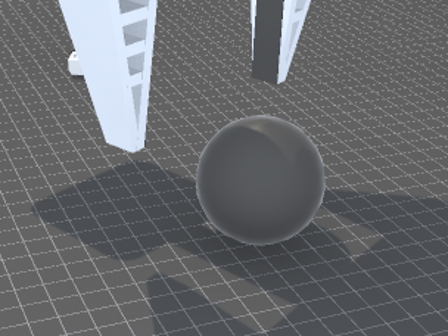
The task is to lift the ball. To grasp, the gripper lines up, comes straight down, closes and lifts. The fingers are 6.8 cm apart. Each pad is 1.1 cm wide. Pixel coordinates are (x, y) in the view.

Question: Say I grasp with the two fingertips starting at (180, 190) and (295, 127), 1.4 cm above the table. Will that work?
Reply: No
